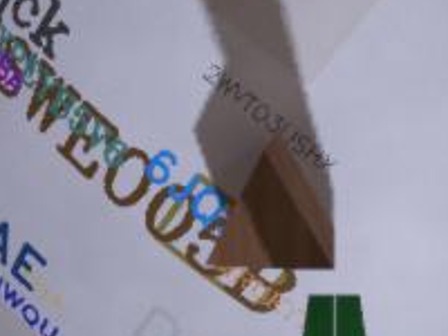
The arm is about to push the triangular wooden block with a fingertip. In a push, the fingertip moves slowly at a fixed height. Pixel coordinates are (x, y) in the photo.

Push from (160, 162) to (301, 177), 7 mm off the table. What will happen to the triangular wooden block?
It slides, and turns clockwise by about 40° (seen from above).
